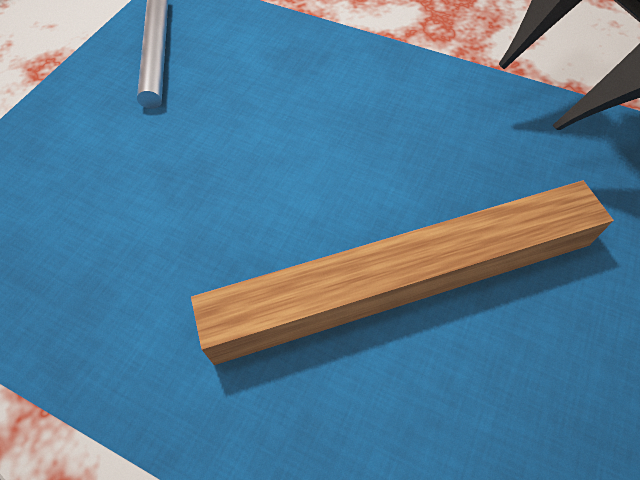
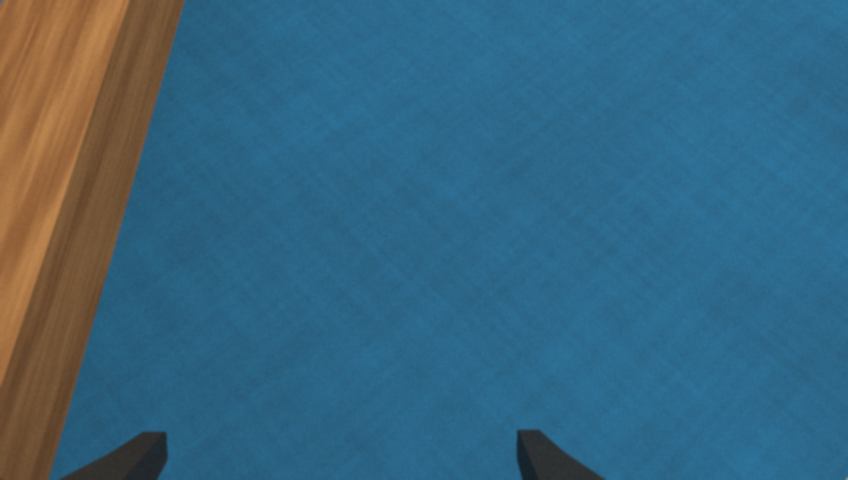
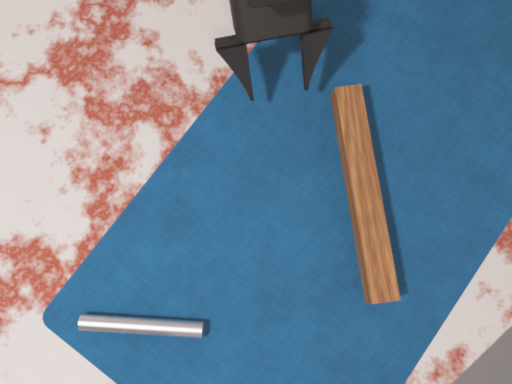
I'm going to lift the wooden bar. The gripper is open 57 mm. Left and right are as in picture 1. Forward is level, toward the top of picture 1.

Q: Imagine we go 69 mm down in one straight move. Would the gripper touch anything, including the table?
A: Yes.
